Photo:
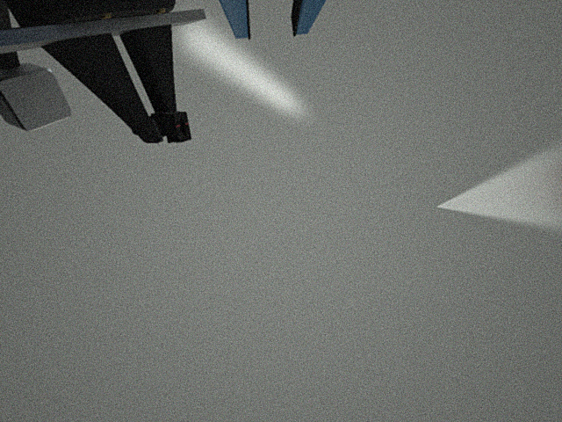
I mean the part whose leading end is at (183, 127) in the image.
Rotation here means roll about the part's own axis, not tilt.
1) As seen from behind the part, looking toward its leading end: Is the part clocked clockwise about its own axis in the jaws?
No
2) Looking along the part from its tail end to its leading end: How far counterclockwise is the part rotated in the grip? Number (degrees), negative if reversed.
10.5
